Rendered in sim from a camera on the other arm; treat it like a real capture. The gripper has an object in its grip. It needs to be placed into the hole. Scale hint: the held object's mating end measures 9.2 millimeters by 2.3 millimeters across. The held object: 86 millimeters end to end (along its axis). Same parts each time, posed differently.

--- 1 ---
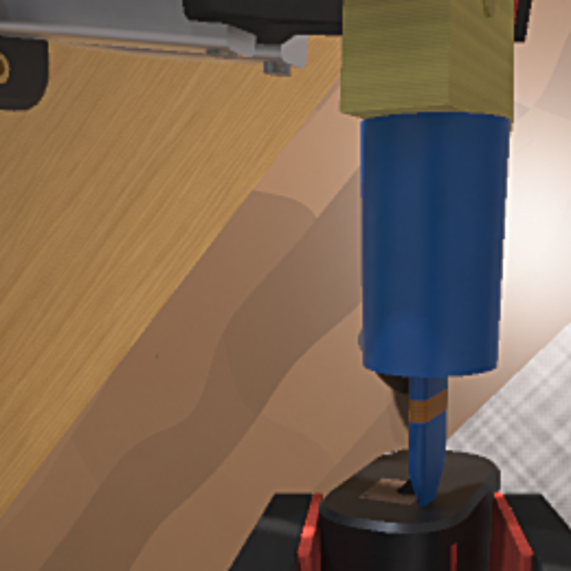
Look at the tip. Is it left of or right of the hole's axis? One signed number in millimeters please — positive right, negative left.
1.2

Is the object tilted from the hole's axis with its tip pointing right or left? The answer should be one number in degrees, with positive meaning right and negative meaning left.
-0.4

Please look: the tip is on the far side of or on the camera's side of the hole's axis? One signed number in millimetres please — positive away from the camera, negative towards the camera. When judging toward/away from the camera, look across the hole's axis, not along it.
-7.3

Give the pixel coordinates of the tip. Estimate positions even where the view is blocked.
(427,500)

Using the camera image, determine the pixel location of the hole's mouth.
(418,482)

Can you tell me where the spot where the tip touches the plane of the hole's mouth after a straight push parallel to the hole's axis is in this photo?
(427,501)

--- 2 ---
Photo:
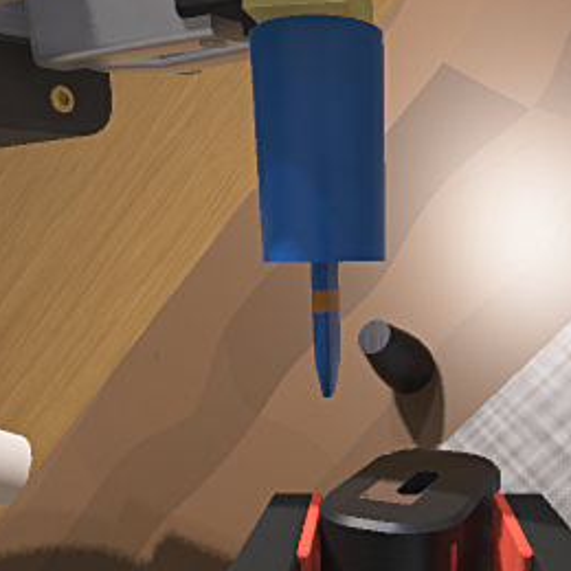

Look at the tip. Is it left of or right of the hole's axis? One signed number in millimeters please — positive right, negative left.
-12.4

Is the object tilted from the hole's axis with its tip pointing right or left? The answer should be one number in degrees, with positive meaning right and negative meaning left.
0.0

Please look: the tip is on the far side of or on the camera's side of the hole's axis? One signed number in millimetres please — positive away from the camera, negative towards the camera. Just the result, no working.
5.3

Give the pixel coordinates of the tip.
(329,394)

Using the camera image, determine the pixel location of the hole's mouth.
(418,482)

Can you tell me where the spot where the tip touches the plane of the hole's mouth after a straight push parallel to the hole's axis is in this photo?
(332,472)

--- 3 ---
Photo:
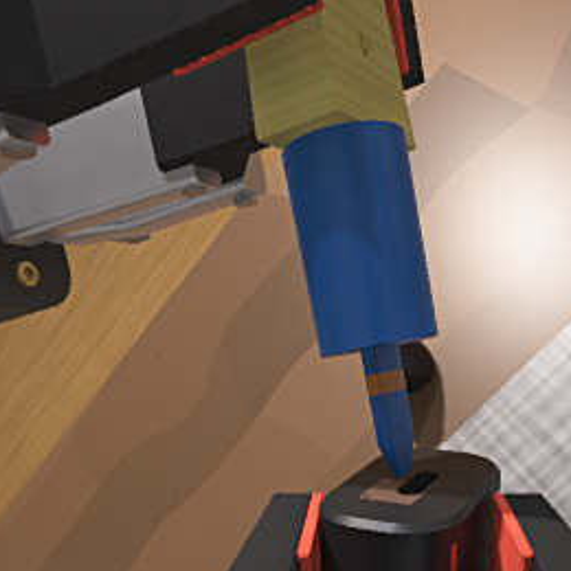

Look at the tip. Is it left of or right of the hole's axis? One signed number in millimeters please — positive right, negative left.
-2.2

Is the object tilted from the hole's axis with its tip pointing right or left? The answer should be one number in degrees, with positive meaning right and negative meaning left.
10.2

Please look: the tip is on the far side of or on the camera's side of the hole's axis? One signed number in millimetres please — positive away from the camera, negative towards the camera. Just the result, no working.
0.6

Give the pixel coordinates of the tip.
(402,474)

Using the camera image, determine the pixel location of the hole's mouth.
(418,482)

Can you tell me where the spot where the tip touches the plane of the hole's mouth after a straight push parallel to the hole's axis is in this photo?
(402,481)

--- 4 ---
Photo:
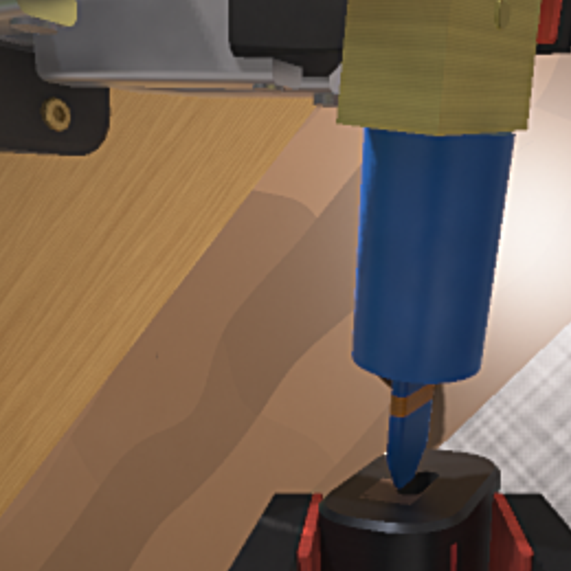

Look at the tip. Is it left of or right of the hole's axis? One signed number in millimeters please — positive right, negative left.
-2.0

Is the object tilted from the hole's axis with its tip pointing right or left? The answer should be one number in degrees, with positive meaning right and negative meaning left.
-5.1

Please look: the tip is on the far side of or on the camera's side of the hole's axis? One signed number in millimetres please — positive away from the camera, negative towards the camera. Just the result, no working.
-0.7

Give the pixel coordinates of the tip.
(404,481)

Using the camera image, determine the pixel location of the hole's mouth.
(418,482)

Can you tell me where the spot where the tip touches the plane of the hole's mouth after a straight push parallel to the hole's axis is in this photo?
(404,484)

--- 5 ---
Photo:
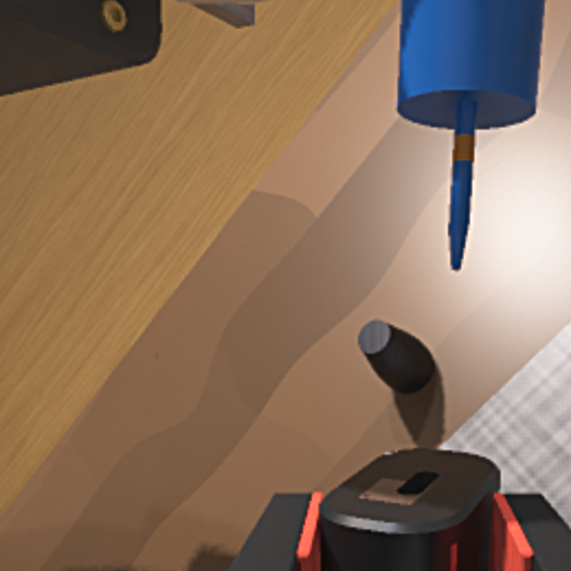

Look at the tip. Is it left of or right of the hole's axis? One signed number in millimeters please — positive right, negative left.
4.4

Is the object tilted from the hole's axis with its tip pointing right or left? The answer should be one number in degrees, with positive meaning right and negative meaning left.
-2.4

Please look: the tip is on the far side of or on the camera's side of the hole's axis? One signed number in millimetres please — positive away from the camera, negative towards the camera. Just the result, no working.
-1.4

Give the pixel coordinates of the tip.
(455,269)

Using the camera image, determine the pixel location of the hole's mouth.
(418,482)

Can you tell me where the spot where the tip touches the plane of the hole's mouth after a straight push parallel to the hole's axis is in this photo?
(450,486)

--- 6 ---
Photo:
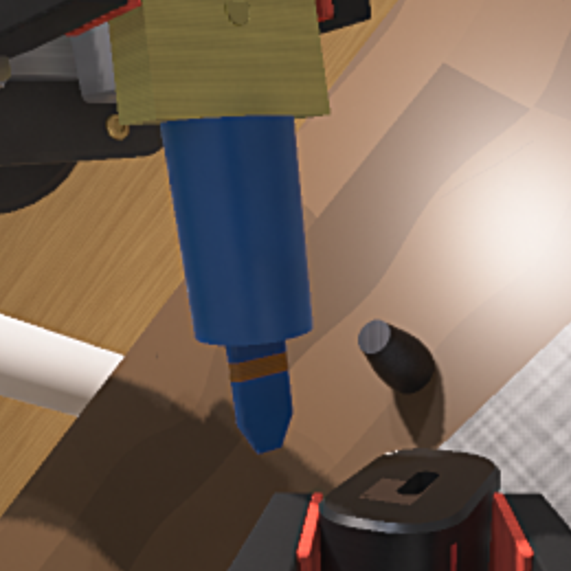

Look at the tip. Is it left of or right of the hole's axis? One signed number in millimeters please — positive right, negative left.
-21.4

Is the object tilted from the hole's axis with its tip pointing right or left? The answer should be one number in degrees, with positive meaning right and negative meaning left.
2.6

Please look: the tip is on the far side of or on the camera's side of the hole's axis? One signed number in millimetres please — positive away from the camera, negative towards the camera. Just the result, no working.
10.0

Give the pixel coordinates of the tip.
(269,449)

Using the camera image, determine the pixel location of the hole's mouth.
(418,482)

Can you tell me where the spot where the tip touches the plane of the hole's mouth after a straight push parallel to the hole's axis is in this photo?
(270,465)

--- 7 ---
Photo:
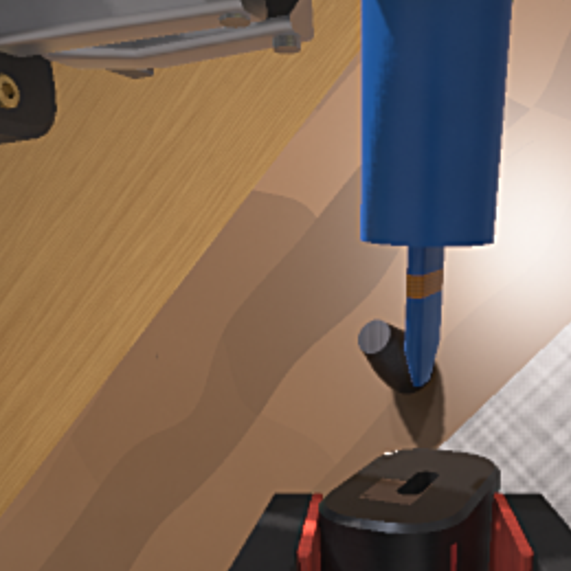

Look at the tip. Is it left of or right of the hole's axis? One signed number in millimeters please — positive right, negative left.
0.3

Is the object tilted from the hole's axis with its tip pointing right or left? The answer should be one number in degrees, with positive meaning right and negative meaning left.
-1.8

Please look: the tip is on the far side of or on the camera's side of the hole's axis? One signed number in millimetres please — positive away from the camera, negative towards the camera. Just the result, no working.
-0.1

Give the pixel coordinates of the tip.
(421,382)

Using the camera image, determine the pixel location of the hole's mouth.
(418,482)

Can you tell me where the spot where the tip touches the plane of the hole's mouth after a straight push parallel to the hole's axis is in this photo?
(420,483)

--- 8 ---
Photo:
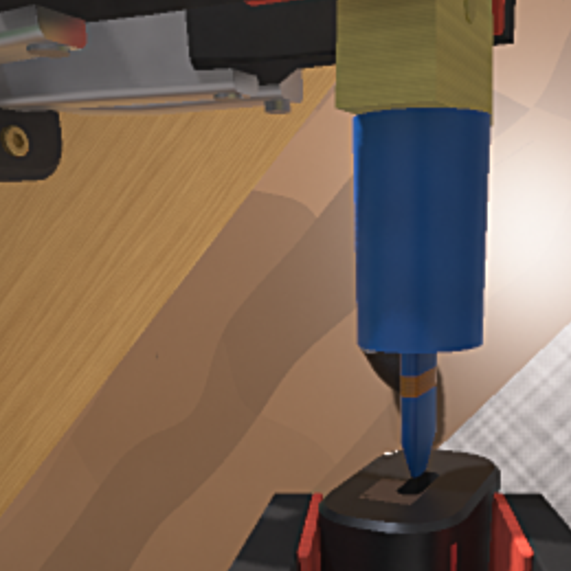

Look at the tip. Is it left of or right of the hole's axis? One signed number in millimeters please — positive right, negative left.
0.0

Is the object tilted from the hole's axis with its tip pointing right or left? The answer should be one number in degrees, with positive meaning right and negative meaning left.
0.0

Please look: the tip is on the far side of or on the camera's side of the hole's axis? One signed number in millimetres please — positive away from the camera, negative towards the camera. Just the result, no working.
0.0

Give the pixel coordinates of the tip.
(418,472)

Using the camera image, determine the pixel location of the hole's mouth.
(418,482)

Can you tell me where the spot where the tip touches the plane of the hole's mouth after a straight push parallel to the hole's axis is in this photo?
(418,482)
